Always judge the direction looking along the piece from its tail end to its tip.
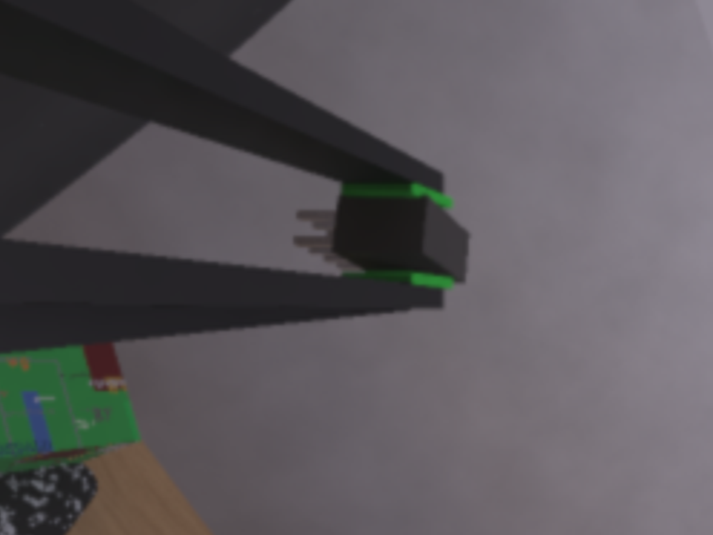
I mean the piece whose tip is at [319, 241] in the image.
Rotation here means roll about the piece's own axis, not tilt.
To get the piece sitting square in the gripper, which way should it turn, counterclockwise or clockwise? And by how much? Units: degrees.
13 deg counterclockwise
